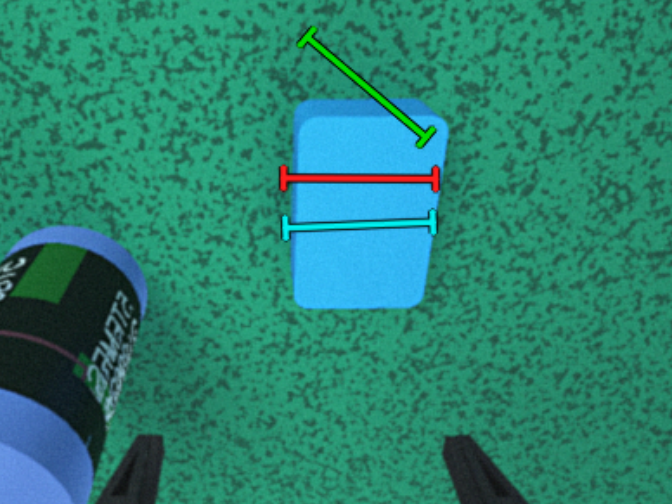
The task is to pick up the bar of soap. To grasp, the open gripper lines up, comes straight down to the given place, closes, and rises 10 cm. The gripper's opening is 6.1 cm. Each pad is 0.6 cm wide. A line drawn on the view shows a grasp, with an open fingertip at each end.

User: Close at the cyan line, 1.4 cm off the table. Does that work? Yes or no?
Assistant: Yes
